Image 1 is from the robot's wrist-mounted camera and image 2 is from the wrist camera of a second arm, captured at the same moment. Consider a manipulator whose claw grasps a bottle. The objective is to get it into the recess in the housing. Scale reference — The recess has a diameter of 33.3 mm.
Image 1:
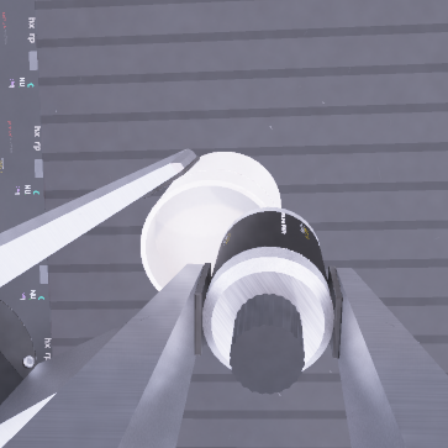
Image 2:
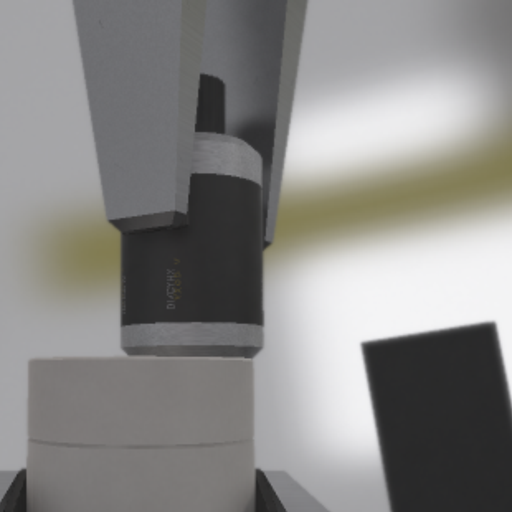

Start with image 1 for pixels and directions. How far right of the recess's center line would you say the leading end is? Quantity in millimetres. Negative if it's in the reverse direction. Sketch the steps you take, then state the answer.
Leading end at x=270, y=252, recess at x=211, y=249
Gap along the axis ≈ 0.2 mm
Pushed straight in, it lands at x=270, y=252
Its miss has a component of 58.5 px right
Scale that way ≈ 3.95 px/mm
Offset = 58.5 / 3.95 = 14.8 mm
So: 14.8
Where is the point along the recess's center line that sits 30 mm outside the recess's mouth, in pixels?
x=194, y=302
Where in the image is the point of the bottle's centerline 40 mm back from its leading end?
x=268, y=331
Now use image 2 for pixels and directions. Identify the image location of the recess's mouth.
x=141, y=359
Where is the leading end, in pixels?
x=191, y=359
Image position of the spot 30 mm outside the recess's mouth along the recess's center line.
x=141, y=175
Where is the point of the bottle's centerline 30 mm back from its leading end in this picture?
x=191, y=192
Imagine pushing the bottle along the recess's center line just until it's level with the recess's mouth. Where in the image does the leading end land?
x=191, y=360
